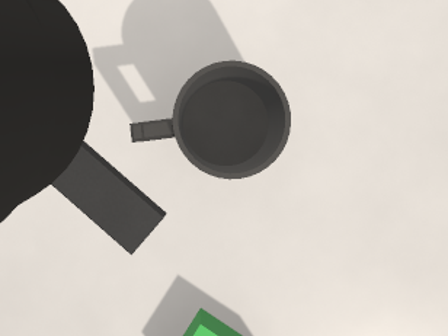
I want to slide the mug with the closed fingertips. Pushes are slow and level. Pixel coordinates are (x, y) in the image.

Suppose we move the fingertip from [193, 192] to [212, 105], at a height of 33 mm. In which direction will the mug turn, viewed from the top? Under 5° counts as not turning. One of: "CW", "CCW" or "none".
CW
